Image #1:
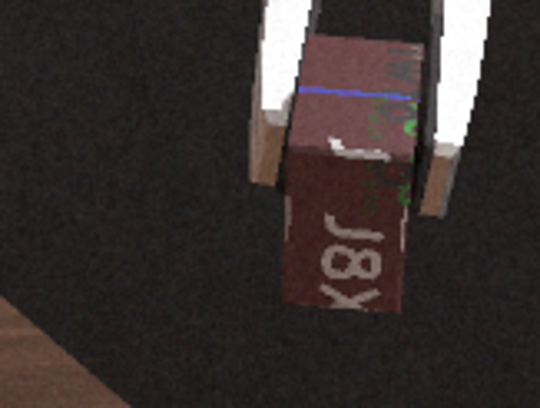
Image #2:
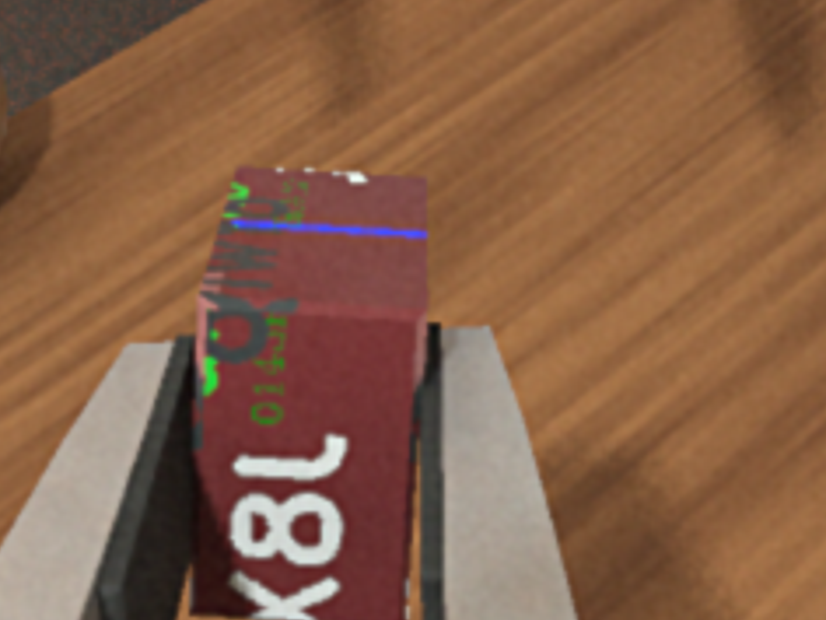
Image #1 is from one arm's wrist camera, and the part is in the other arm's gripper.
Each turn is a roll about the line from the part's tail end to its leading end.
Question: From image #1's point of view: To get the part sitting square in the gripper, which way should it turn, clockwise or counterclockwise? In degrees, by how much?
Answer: clockwise, 7°
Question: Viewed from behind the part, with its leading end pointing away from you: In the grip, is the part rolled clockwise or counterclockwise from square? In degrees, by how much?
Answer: clockwise, 7°
